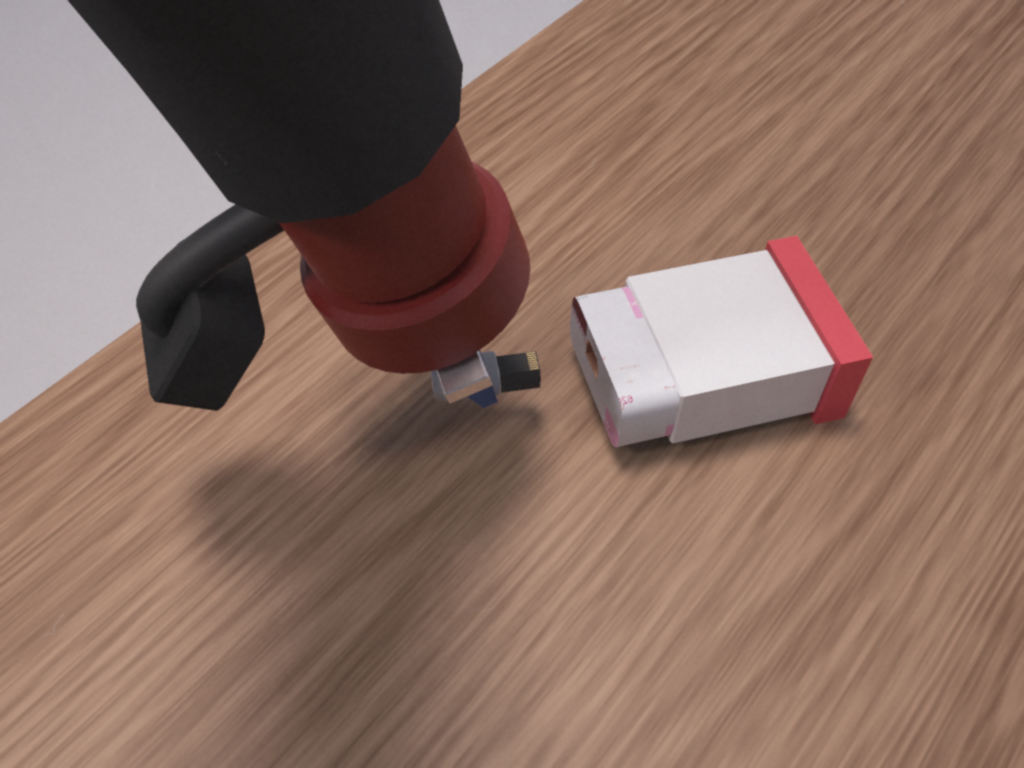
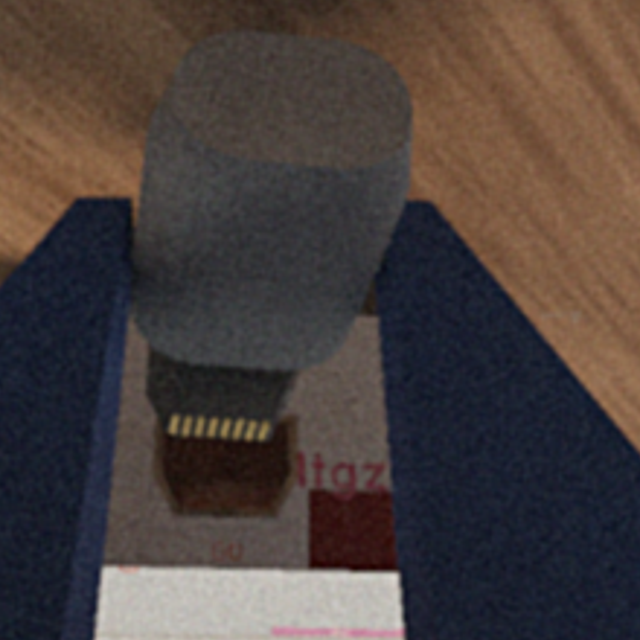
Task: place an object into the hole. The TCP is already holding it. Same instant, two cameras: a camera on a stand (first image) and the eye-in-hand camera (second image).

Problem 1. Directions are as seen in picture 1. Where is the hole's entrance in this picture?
(592, 358)
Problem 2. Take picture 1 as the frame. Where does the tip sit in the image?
(537, 367)
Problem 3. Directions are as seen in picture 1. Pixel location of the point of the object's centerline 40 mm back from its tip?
(436, 380)
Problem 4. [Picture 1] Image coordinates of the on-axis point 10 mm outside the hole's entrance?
(568, 363)
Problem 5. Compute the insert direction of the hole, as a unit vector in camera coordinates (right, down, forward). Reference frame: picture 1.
[0.96, -0.20, 0.17]
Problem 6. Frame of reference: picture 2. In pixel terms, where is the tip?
(217, 390)
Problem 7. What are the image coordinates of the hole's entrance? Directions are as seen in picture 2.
(225, 464)
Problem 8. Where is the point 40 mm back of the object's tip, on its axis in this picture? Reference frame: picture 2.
(290, 114)
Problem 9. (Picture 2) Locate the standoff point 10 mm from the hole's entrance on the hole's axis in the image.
(227, 424)
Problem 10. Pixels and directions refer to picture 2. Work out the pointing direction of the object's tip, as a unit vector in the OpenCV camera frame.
[-0.14, 0.56, 0.81]
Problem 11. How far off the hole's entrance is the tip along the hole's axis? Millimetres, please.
23 mm
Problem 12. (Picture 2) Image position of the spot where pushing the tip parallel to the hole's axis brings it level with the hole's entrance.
(213, 488)
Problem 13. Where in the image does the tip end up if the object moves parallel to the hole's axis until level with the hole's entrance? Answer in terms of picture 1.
(593, 355)
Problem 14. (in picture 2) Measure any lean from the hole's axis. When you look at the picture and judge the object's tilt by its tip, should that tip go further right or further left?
The tip should go further right.
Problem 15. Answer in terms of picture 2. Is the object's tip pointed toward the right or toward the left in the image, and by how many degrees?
Toward the left, 6°
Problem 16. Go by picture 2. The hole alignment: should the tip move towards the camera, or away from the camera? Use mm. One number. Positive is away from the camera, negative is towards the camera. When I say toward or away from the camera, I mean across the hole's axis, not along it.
3
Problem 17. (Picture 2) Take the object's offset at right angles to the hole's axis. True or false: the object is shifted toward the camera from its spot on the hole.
True
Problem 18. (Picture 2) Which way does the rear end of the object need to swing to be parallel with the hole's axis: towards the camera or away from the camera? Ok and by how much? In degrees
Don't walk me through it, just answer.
towards, 1 deg
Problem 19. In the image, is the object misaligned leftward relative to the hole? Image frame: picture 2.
Yes
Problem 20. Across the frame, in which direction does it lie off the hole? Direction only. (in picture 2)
left
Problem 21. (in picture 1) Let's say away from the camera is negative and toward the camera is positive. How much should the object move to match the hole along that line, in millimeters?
-3 mm
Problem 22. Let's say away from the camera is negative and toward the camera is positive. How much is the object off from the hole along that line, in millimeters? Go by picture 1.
+3 mm
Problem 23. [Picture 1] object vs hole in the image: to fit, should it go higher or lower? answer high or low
low
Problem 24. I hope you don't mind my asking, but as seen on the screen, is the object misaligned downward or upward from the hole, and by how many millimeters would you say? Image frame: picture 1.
Upward, 1 mm
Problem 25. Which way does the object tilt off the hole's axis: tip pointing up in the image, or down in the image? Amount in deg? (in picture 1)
down, 4 deg
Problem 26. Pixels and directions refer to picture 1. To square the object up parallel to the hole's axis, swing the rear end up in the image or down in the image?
down
